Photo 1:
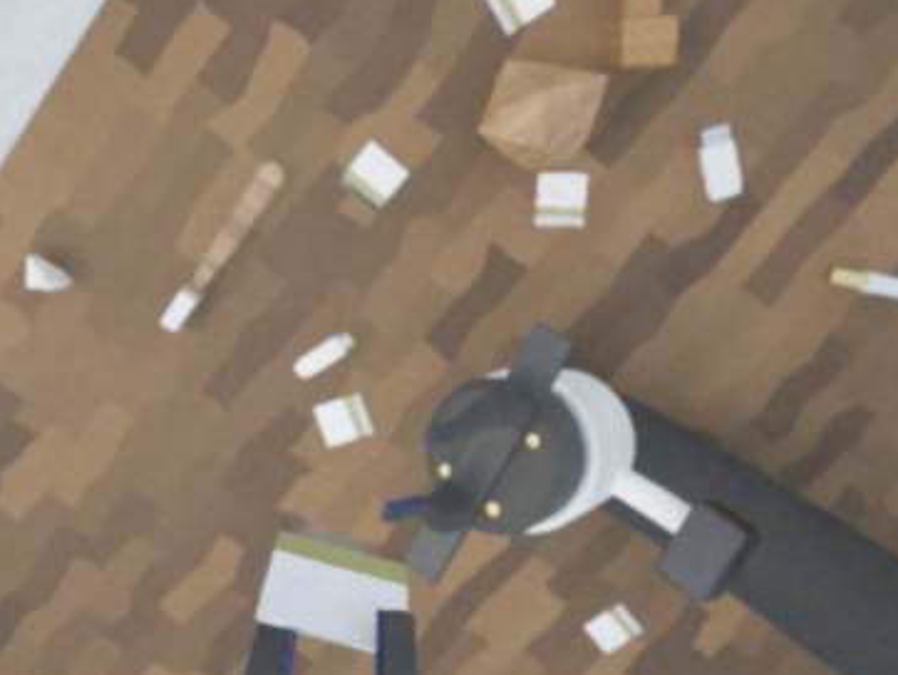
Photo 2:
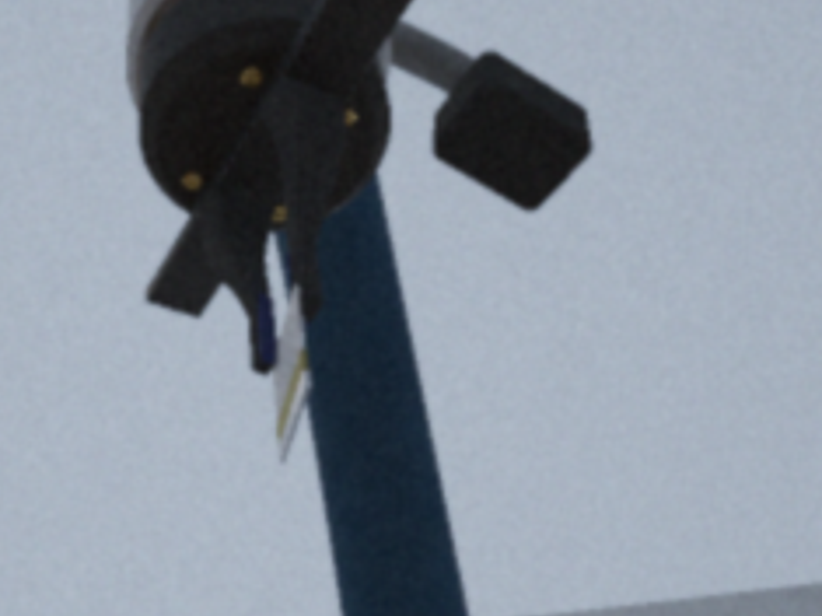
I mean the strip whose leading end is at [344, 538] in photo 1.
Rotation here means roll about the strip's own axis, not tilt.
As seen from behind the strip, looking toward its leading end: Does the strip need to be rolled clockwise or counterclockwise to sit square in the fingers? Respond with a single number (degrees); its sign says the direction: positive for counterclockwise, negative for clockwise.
18
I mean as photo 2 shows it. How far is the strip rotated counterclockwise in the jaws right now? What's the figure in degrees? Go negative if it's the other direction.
18
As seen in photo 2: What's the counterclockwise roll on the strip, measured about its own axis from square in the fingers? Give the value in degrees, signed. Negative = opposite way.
18
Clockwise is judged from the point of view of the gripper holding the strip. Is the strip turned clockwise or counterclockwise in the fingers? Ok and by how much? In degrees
18° clockwise
